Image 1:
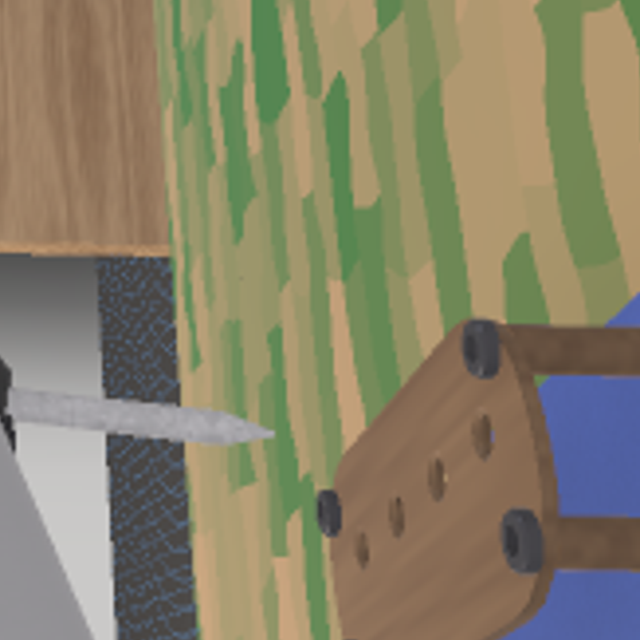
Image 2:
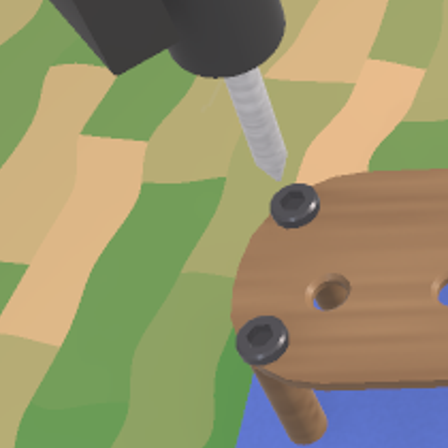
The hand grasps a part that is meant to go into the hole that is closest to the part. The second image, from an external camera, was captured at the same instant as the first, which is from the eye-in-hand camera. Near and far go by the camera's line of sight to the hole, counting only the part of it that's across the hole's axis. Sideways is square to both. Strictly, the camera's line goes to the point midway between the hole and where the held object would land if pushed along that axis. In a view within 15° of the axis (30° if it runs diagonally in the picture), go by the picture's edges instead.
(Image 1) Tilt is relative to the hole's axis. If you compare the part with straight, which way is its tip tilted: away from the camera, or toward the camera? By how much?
Toward the camera, 9 degrees
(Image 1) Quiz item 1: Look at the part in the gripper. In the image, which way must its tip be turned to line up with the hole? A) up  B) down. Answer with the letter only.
A
